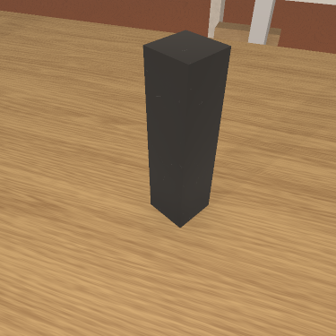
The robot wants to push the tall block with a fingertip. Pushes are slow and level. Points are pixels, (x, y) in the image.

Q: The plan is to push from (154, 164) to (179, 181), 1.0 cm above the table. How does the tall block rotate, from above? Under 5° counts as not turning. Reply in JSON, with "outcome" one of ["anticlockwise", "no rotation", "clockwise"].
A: {"outcome": "clockwise"}
